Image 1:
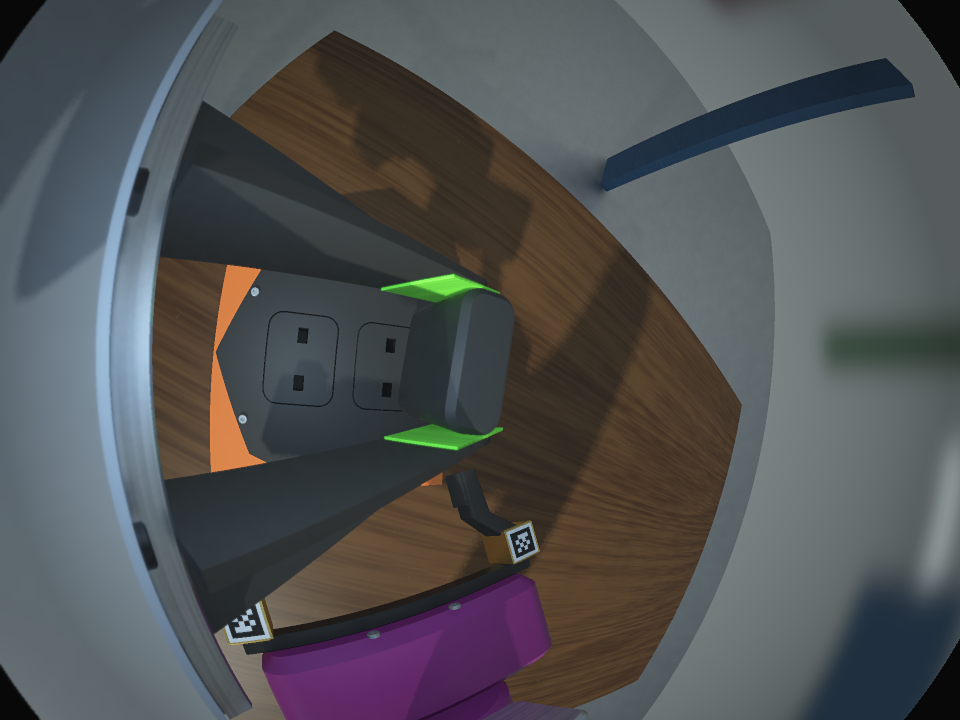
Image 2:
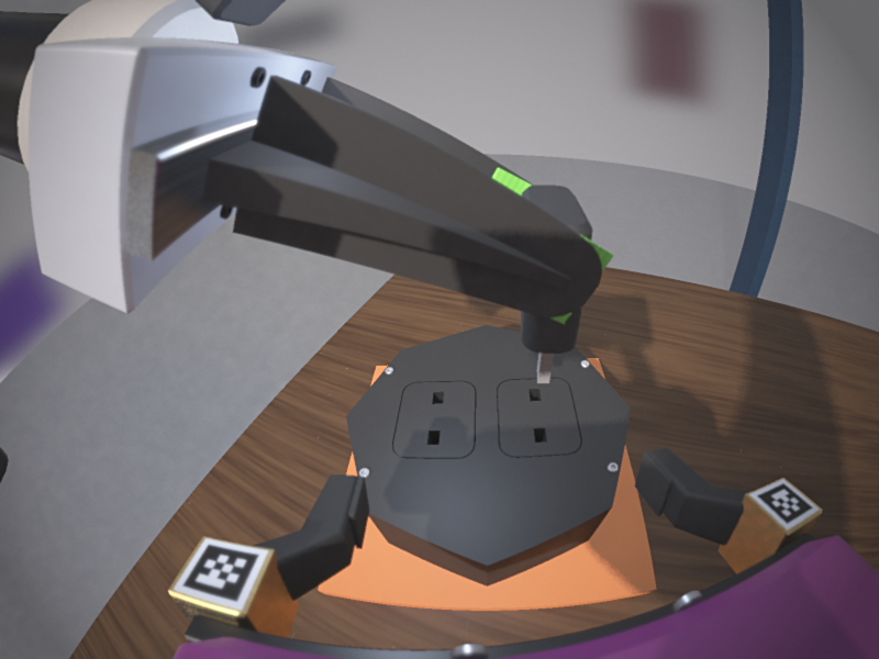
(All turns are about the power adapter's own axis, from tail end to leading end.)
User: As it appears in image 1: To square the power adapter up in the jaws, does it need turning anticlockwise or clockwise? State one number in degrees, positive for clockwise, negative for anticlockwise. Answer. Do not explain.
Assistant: -11

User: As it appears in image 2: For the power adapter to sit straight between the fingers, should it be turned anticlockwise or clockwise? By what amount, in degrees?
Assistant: anticlockwise, 11 degrees
